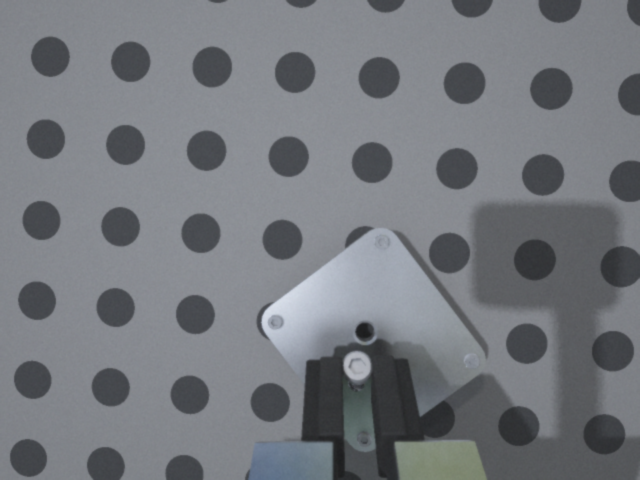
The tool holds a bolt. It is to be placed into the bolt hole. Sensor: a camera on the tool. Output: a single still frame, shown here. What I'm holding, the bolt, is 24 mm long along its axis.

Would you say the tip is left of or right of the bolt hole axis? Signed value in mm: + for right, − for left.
-6
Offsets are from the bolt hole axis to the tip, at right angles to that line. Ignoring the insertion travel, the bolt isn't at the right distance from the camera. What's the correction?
Bring it closer to the camera.
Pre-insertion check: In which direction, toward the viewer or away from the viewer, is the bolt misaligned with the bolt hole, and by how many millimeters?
Away from the viewer, 16 mm
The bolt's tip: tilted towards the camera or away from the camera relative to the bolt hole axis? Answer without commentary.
away
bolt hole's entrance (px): (365,332)
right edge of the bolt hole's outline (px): (375,331)
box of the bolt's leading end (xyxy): [348, 374, 364, 391]
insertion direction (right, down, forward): [0.04, -0.03, 1.00]
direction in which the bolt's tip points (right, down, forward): [0.07, 0.51, 0.86]
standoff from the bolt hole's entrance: 3 mm
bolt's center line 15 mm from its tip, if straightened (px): (358,401)
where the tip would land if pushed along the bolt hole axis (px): (356,379)
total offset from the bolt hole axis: 17 mm
